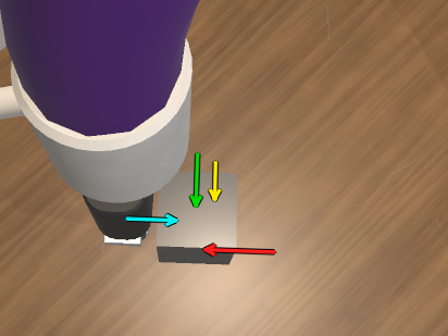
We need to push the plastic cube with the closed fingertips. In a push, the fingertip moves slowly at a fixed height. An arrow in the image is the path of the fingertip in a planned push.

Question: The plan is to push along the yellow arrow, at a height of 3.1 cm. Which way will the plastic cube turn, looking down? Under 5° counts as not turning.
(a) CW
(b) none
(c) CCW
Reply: a

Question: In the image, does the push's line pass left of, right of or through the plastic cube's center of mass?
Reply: Right of it

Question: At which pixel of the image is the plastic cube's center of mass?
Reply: (196, 220)

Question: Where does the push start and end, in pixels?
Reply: From (215, 162) to (214, 199)
